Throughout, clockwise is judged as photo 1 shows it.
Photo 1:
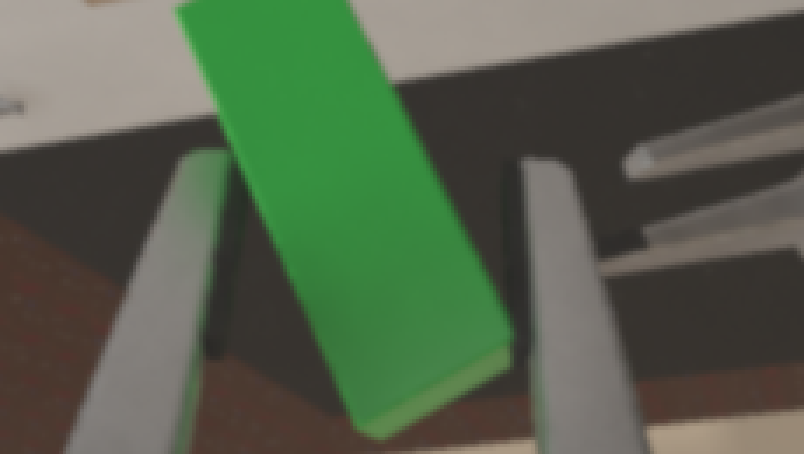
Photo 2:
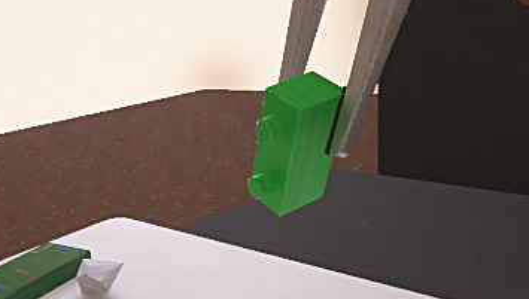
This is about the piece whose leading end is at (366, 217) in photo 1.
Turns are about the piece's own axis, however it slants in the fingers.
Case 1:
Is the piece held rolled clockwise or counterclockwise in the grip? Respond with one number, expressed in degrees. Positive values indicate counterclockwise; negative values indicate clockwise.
28

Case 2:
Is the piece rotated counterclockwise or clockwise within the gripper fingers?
counterclockwise
